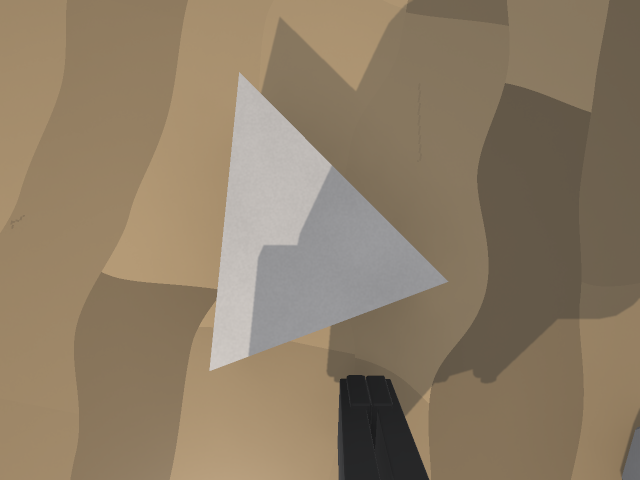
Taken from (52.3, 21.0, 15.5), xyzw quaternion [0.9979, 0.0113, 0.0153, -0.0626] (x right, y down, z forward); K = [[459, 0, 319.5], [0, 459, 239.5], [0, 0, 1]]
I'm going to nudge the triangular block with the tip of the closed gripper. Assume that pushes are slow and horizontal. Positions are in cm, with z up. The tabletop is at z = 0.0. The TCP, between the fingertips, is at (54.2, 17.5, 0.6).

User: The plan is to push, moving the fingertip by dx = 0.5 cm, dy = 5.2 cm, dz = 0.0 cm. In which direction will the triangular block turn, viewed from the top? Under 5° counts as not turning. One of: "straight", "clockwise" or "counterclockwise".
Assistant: counterclockwise

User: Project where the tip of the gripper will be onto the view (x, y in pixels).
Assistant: (379, 247)

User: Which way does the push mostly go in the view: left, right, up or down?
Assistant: up
